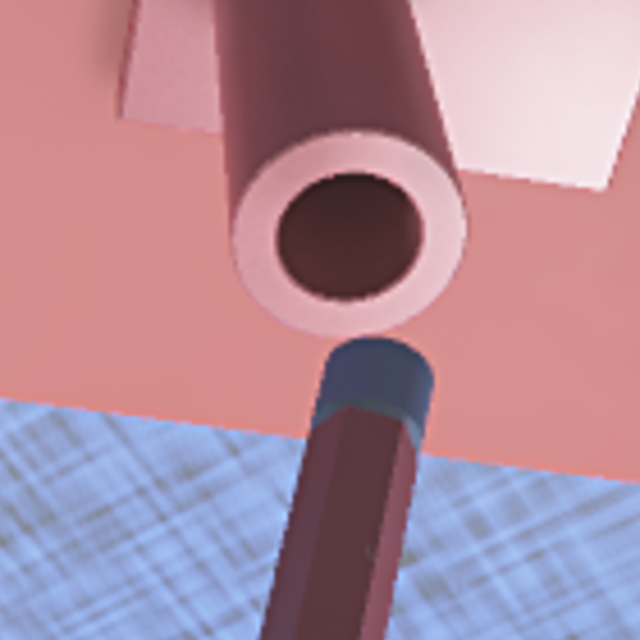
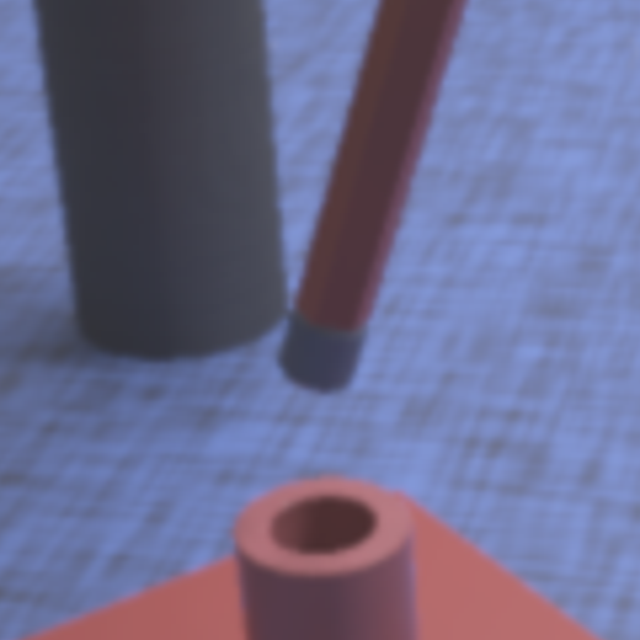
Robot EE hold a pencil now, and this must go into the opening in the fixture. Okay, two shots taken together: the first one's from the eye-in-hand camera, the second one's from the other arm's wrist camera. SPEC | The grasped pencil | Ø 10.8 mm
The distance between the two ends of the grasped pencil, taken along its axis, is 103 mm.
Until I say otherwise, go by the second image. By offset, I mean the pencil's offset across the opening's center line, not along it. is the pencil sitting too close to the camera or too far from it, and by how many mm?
too far from the camera, 2 mm

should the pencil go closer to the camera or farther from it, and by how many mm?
closer to the camera, 2 mm

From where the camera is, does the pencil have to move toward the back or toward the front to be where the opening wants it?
front

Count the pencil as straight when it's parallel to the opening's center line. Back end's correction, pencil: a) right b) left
b

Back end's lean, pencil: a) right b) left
a

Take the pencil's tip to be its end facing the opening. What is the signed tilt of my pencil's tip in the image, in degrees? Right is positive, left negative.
-17.7°

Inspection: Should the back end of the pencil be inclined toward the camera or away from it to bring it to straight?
The back end should be inclined 3.0° away from the camera.

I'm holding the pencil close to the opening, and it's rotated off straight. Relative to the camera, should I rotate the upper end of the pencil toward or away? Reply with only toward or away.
away

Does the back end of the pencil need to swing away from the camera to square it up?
Yes
